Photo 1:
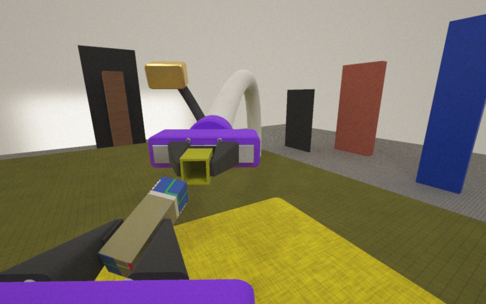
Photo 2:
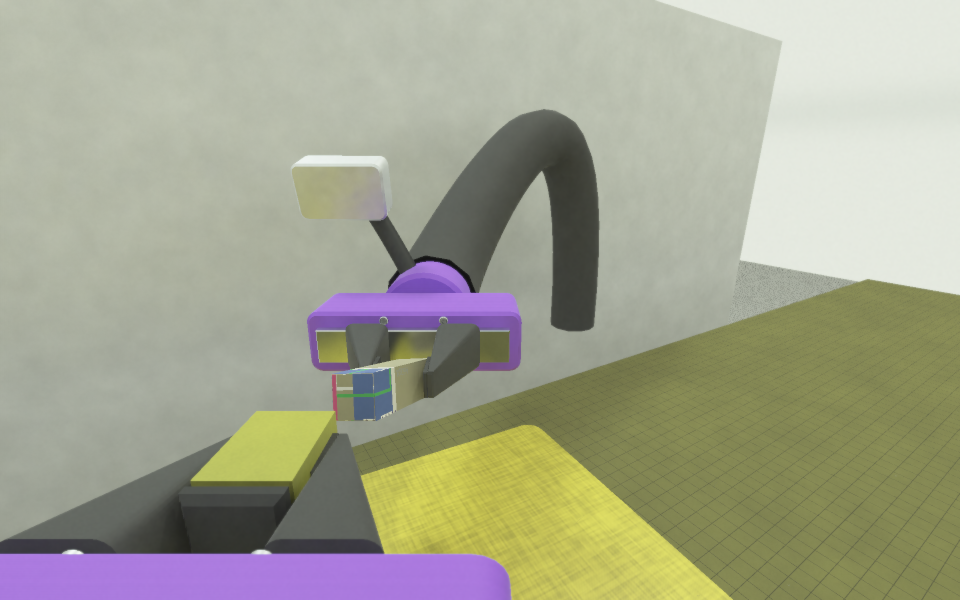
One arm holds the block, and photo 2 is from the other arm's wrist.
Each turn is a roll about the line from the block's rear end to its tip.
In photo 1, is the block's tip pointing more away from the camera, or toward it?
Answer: Away
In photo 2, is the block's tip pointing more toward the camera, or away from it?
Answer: Toward
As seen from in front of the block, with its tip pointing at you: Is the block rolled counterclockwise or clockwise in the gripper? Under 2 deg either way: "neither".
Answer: Counterclockwise
